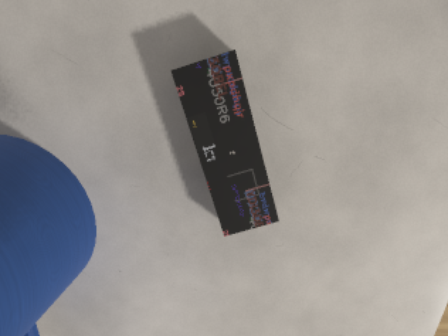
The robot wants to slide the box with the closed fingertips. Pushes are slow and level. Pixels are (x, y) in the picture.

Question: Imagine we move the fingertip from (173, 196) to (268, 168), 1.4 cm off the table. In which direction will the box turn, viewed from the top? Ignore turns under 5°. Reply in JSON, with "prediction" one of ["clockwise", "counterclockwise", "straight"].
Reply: {"prediction": "counterclockwise"}
